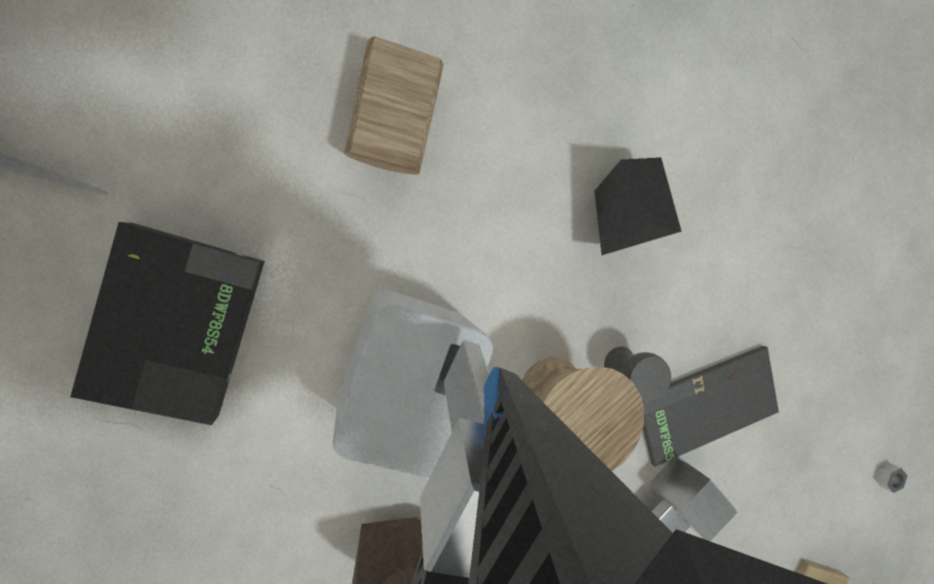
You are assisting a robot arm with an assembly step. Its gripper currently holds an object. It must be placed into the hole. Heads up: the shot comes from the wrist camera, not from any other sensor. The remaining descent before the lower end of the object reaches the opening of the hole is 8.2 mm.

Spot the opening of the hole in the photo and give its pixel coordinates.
x=451, y=370

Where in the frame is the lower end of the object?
x=461, y=363

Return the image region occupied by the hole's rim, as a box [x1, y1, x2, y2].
[433, 342, 469, 397]

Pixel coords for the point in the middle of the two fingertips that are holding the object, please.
x=476, y=428

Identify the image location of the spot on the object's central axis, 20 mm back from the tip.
x=470, y=401

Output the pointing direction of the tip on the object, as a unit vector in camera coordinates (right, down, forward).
[-0.14, -0.40, 0.90]

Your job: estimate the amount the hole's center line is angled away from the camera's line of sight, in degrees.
20

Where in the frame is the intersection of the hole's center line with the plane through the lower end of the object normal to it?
x=456, y=377

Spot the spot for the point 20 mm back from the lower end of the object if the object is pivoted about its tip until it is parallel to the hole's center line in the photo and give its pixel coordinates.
x=476, y=382

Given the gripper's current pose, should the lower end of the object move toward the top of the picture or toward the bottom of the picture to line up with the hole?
Down

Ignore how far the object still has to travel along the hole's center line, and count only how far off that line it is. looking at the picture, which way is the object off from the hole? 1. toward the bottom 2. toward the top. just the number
2

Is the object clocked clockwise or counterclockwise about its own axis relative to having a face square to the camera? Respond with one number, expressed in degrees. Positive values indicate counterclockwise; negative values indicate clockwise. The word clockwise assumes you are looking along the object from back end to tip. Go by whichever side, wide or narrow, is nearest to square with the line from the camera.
-34

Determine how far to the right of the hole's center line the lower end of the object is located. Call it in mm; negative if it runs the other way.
1.7

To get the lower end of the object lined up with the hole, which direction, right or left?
Left

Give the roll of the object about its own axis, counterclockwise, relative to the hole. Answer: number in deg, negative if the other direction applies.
0

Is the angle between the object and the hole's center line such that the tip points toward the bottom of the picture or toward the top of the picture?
Up

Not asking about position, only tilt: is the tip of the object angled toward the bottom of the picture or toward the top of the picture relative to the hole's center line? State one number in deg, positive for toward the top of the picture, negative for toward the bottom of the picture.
16

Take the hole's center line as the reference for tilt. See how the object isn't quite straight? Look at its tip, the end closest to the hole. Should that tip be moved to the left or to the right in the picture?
Left

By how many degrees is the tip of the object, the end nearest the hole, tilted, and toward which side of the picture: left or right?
5° to the right
